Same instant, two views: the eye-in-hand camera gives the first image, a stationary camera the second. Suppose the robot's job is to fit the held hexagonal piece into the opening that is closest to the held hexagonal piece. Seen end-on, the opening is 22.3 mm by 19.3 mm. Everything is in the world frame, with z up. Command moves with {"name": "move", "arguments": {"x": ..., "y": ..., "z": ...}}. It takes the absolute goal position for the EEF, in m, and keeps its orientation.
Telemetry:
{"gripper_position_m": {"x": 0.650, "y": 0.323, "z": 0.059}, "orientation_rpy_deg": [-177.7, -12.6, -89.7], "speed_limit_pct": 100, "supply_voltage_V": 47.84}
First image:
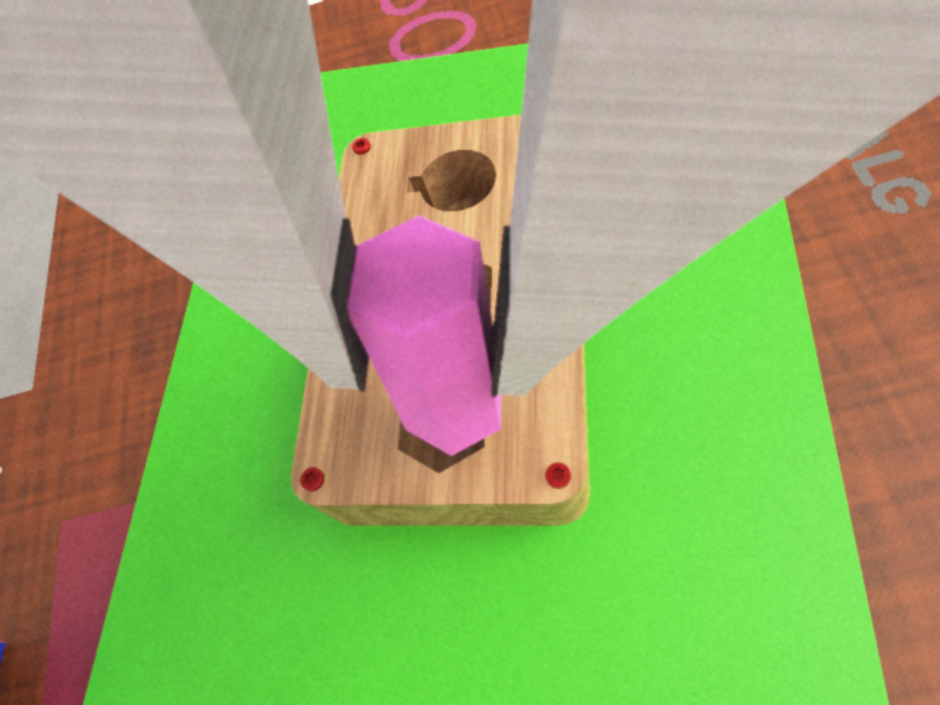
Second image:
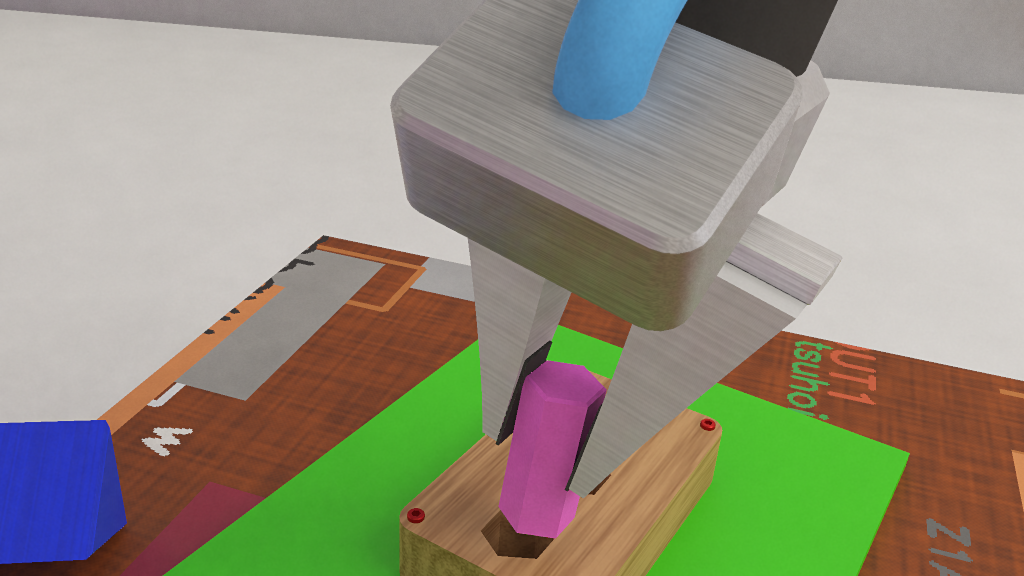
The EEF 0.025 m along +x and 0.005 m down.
{"name": "move", "arguments": {"x": 0.675, "y": 0.323, "z": 0.054}}
